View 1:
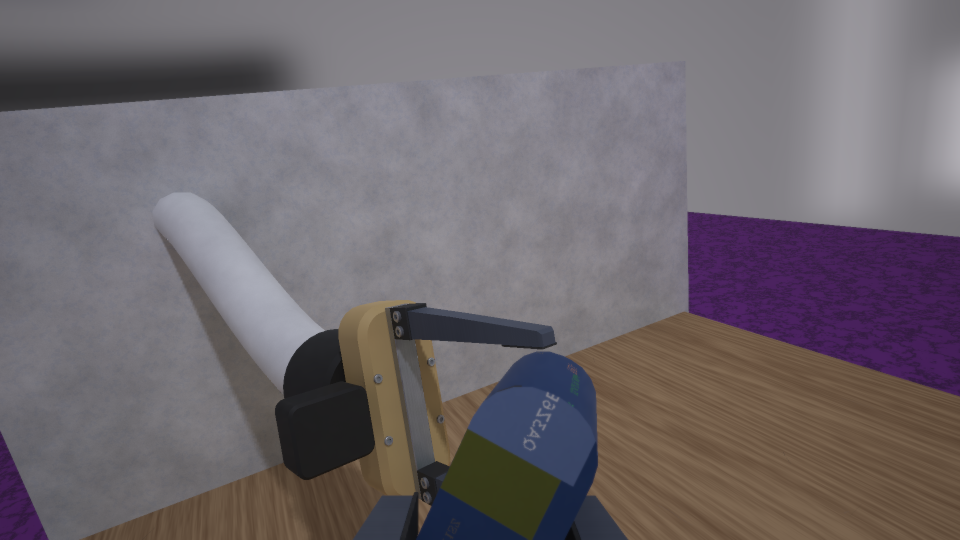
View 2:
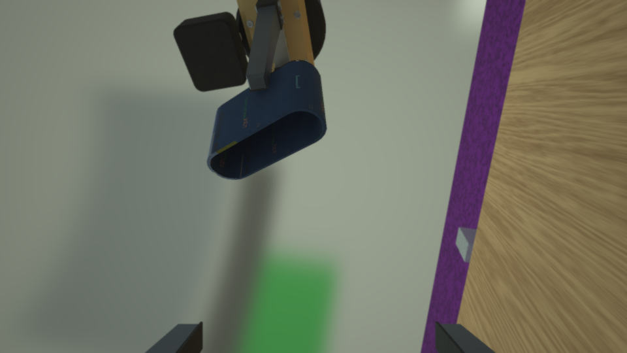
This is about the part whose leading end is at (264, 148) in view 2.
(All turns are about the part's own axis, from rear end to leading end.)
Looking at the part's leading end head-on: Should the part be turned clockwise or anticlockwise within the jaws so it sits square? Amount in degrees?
clockwise, 25°

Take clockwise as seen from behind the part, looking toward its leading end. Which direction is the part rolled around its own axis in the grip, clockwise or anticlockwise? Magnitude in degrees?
clockwise, 25°
